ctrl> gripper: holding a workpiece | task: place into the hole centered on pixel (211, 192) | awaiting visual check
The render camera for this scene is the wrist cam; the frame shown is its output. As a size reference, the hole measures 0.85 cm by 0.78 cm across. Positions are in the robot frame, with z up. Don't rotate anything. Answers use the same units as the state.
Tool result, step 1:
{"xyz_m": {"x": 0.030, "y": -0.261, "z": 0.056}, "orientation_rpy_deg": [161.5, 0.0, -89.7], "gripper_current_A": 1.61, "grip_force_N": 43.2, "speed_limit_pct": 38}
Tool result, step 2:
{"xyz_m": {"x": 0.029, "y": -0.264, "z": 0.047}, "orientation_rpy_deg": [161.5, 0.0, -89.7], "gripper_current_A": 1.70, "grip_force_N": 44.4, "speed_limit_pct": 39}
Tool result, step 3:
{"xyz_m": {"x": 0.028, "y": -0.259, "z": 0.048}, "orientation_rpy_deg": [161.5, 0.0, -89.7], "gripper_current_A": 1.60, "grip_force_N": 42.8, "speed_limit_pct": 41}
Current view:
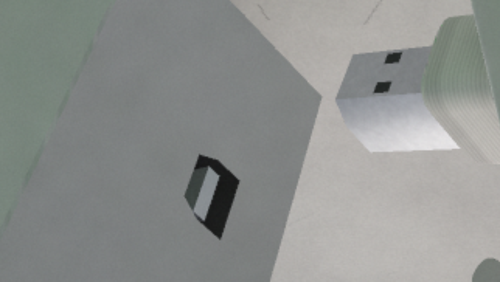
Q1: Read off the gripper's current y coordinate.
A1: -0.259 m
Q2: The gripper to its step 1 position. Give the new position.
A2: {"x": 0.030, "y": -0.261, "z": 0.056}
